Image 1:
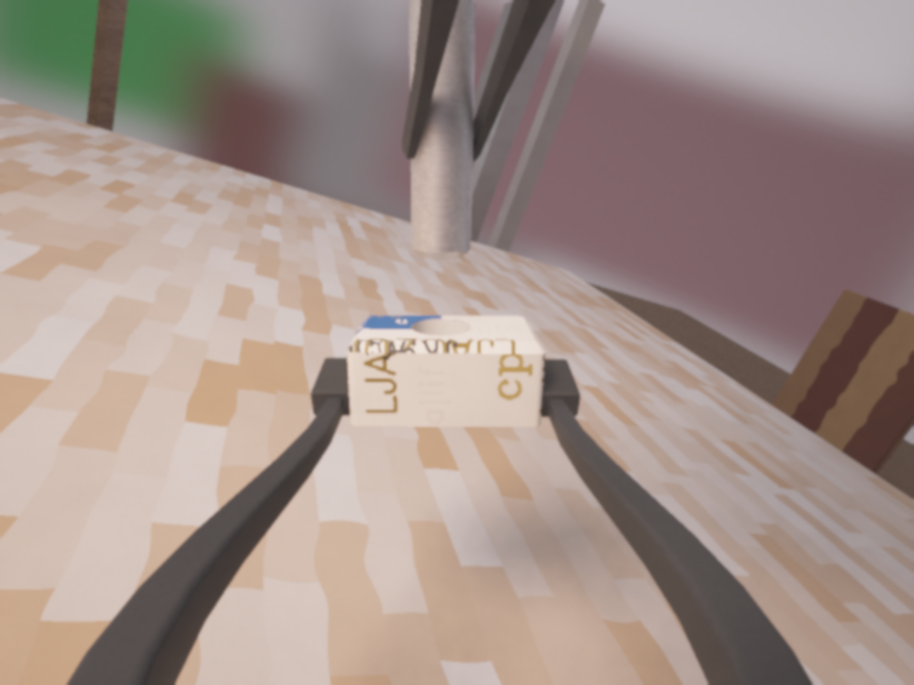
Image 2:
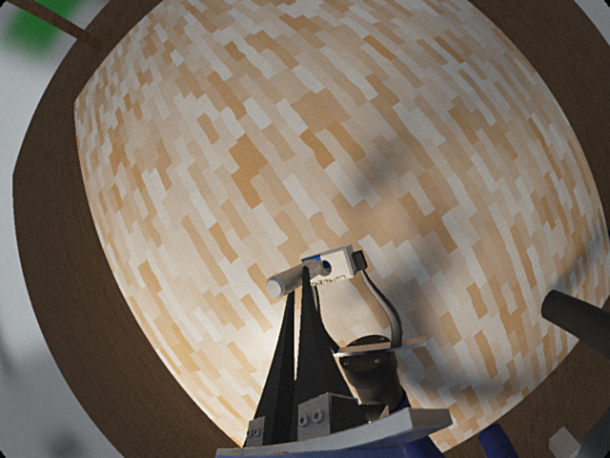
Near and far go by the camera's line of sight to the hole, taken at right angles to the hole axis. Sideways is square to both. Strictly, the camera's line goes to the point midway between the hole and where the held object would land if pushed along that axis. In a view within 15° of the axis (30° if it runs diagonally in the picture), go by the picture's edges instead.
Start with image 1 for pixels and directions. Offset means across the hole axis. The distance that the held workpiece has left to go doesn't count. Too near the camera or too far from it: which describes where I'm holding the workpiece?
Too far from it.
